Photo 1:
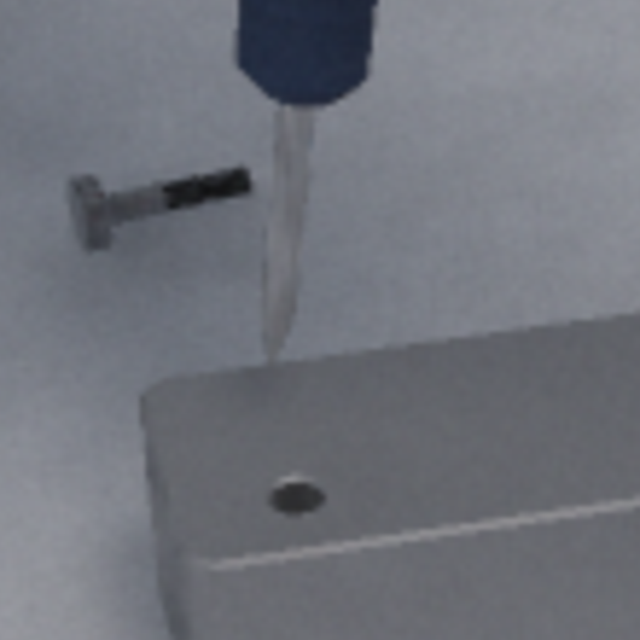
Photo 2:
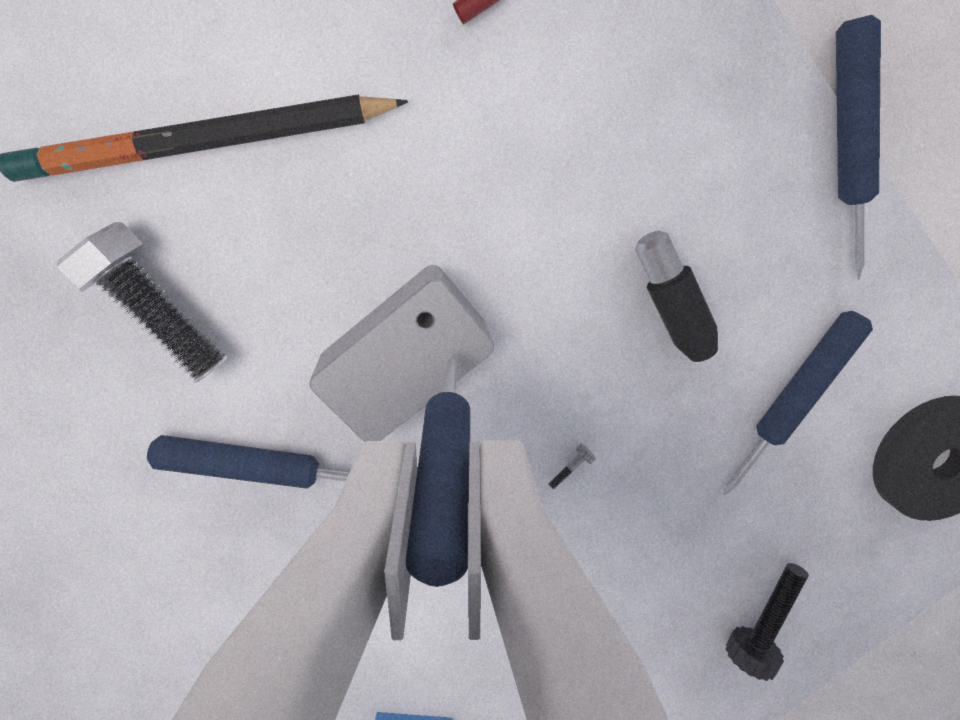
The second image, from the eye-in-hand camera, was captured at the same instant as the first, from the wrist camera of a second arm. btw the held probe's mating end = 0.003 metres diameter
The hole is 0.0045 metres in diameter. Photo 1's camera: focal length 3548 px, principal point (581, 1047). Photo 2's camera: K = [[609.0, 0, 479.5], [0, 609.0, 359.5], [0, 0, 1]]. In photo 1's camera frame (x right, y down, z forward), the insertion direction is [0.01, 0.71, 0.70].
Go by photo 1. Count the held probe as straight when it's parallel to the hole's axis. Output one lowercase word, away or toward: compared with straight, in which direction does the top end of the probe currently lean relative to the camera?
away
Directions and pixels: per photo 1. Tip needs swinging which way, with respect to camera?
Away from the camera.
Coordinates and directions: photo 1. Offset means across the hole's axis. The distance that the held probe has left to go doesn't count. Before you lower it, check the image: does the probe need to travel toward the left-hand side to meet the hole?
No
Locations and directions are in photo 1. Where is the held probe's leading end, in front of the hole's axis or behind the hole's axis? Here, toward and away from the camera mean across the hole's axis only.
Behind
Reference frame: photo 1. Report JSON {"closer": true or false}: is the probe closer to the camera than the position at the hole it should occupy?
{"closer": false}
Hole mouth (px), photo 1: (296, 494)
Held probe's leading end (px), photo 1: (271, 365)
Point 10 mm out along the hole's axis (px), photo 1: (288, 389)
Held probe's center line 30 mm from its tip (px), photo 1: (306, 16)
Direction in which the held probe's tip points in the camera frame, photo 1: [-0.14, 0.76, 0.63]
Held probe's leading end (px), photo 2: (451, 357)
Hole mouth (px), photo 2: (425, 320)
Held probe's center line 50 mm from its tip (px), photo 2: (443, 479)
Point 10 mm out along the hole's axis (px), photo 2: (426, 332)
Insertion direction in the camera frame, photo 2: [-0.11, -0.34, 0.93]
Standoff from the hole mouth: 5.0 mm
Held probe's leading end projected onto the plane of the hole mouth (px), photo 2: (450, 350)
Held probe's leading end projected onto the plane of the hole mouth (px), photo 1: (275, 417)
